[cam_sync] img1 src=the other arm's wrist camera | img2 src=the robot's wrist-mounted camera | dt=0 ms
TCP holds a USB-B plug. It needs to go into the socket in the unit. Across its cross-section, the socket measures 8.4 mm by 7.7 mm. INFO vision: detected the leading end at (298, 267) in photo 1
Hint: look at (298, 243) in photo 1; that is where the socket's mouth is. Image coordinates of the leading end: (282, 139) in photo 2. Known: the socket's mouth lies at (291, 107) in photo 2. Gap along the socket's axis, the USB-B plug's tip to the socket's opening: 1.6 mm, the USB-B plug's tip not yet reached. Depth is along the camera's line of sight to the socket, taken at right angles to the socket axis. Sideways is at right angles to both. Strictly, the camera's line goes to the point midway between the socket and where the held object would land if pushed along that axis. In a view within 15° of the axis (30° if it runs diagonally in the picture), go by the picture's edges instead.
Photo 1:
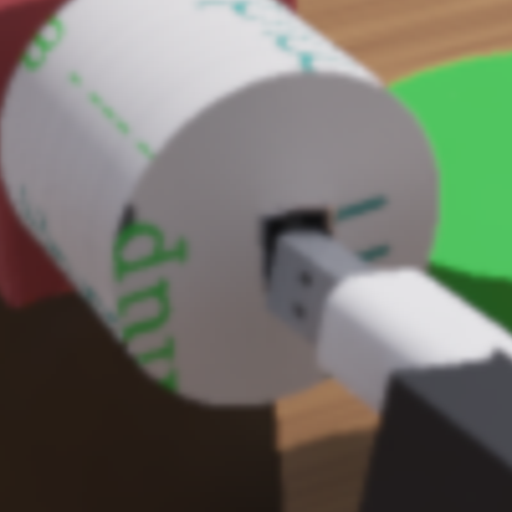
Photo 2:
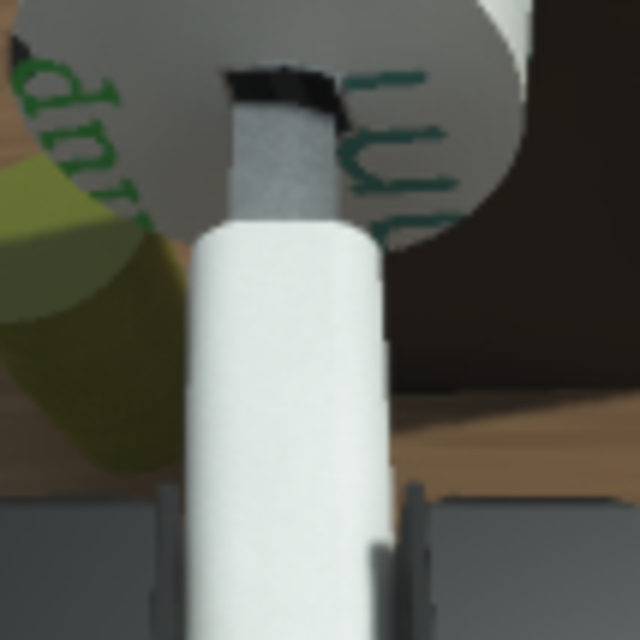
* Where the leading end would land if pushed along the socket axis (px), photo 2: (285, 123)
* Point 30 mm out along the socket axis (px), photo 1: (448, 387)
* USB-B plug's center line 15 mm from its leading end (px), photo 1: (387, 334)
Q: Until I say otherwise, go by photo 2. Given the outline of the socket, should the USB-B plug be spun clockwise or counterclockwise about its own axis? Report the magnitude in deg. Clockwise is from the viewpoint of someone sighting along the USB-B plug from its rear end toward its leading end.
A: Counterclockwise, 16.3 degrees
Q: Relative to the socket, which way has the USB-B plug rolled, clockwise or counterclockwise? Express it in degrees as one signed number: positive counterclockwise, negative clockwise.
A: -16.3
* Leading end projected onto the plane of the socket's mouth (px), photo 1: (291, 260)
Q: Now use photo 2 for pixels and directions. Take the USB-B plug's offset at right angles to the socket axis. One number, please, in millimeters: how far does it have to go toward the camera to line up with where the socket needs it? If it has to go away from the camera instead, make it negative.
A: +2 mm
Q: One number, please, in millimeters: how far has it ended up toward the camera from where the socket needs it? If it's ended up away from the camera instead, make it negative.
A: -2 mm
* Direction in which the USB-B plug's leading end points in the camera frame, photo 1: [-0.54, -0.32, 0.78]
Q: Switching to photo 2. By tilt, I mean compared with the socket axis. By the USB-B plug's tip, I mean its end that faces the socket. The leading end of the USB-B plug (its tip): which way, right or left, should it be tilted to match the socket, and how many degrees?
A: Right, 8.1°
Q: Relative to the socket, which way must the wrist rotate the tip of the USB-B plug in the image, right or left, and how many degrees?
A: Right, 8.1 degrees
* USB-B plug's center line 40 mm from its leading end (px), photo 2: (288, 628)
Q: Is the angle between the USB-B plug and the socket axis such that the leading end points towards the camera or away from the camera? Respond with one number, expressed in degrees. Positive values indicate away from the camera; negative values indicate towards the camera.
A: 1.0
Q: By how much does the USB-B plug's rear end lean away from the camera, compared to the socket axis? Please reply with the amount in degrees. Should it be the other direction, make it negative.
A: -1.0
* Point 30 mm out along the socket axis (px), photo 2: (230, 449)
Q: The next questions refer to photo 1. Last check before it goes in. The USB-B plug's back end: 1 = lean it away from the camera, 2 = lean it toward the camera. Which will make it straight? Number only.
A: 2
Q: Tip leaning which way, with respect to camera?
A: Toward the camera.
